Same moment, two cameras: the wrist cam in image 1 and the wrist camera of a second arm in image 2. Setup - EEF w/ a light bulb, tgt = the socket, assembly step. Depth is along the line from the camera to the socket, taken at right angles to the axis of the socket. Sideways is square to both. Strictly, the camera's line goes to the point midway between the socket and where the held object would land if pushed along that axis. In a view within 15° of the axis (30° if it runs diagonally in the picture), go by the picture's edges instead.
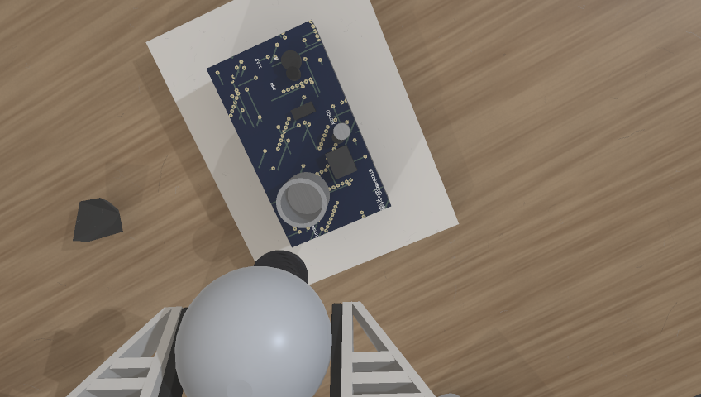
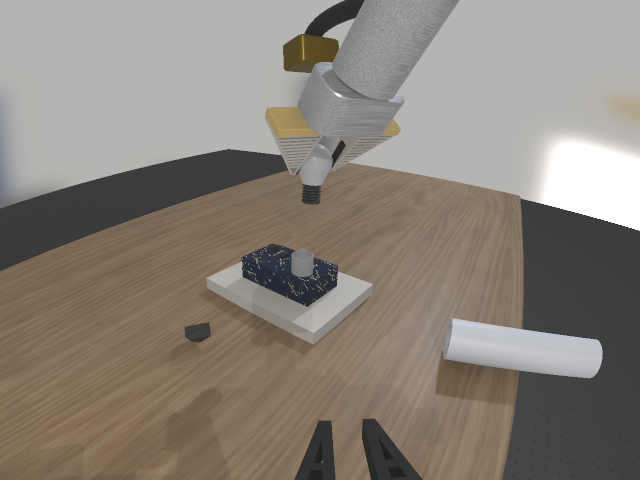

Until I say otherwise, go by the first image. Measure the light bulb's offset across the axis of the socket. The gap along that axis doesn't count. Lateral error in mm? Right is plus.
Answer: 4.7 mm
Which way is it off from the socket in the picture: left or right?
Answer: Right
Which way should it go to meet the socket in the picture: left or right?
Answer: Left
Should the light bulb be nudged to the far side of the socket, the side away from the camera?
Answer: No
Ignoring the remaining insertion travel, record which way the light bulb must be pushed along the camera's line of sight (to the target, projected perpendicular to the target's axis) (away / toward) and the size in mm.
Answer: Toward, 6.5 mm
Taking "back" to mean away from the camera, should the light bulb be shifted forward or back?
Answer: forward
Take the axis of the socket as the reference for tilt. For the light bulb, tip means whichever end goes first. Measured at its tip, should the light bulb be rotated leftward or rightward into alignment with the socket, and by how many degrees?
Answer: Rightward, 2°
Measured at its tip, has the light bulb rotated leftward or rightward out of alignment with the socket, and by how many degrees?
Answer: Leftward, 2°
